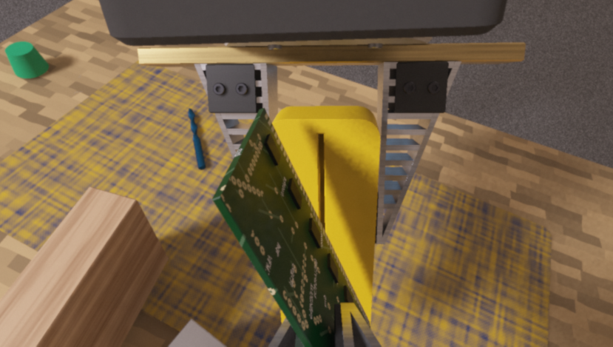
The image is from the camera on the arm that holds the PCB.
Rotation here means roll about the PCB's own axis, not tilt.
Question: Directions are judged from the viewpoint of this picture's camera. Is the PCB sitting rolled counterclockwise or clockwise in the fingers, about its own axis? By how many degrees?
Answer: counterclockwise, 21°
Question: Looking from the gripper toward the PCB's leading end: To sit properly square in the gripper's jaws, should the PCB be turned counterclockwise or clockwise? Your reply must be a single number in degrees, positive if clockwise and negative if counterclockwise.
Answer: 21
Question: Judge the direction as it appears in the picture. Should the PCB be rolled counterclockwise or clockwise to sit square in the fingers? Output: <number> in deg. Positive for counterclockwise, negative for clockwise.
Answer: -21
